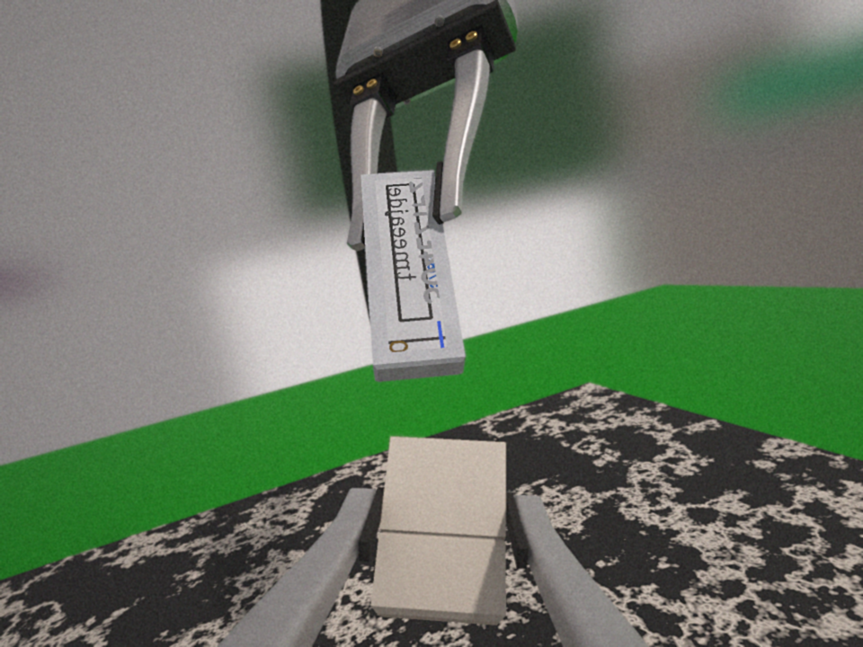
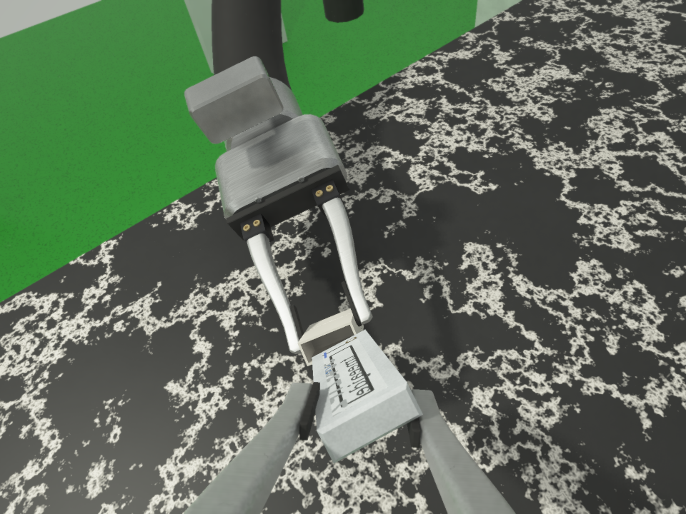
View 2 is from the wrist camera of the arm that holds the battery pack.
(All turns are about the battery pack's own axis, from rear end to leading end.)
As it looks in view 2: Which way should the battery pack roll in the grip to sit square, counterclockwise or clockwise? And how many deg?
clockwise, 29°

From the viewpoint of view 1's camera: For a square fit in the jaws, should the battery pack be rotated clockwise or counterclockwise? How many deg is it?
counterclockwise, 29°

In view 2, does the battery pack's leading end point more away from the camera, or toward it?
away
